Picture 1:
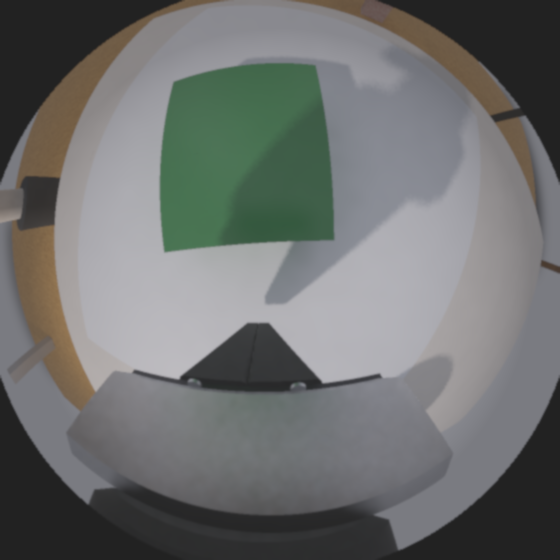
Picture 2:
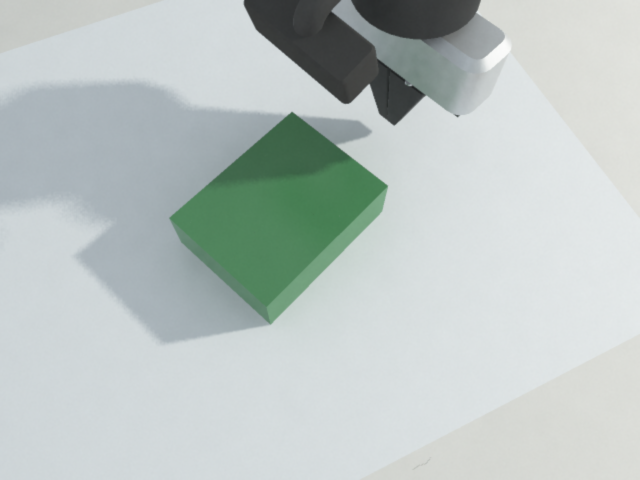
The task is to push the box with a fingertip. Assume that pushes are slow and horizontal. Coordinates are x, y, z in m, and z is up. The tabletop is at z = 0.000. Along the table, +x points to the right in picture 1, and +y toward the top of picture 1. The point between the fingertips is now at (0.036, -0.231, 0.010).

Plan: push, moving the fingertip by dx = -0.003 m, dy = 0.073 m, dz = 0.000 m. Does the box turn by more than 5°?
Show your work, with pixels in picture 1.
The push goes from (258, 325) to (248, 205).
In picture 1, it goes mostly up.
The center of mass is at (244, 147). Projected to the push's height, it's at (245, 152).
The push's line passes through the center of mass.
Pushing up, through the center of mass, slides it with almost no turn.
Answer: No.

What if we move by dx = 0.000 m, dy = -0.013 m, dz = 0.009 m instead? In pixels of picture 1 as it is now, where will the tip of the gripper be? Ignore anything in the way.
(258, 350)

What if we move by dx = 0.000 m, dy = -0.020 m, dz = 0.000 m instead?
(260, 349)

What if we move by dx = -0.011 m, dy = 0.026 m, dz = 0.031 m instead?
(224, 310)

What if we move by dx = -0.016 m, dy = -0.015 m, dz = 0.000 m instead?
(236, 344)
